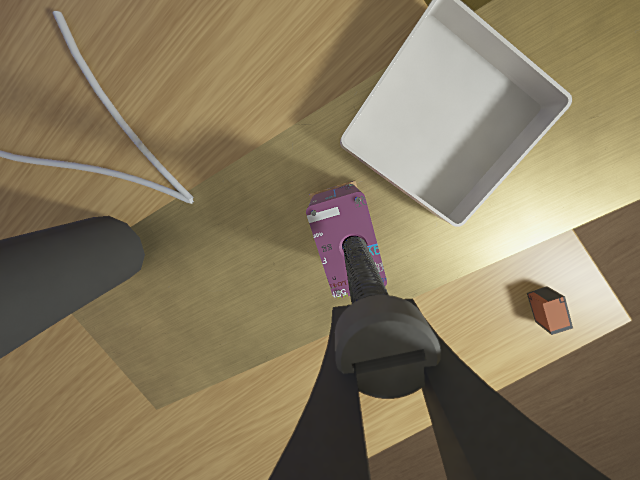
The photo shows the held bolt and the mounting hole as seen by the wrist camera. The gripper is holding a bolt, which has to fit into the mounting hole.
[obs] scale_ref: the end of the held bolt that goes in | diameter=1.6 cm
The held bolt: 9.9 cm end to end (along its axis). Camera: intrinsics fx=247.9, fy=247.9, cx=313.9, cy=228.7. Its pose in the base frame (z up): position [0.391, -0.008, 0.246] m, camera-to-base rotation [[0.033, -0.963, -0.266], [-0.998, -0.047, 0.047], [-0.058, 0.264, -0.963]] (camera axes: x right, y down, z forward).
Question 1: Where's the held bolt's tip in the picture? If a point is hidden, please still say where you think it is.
(354,247)
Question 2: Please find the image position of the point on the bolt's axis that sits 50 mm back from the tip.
(365,282)
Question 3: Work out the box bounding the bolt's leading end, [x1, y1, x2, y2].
[344, 237, 365, 257]
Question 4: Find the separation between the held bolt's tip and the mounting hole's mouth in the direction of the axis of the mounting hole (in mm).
16.4 mm
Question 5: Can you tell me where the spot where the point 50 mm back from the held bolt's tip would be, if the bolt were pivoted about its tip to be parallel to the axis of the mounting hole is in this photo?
(365,282)
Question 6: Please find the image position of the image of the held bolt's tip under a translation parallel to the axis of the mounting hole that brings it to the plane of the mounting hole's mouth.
(352,239)
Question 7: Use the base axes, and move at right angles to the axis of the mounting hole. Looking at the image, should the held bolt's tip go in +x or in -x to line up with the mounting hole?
-x
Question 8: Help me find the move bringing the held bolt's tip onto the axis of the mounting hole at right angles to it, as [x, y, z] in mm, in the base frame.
[-5.6, -1.1, 0.0]
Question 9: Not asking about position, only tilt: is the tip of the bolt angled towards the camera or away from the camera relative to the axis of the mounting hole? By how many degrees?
0.0°
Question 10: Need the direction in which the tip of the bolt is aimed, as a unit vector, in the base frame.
[0.00, 0.00, -1.00]
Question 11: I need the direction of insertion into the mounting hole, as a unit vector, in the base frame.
[0.00, 0.00, -1.00]
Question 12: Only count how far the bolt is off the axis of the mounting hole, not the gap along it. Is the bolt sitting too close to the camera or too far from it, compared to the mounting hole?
Too close
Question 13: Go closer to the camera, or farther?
Farther.
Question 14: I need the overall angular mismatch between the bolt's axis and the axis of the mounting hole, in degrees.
0.0°
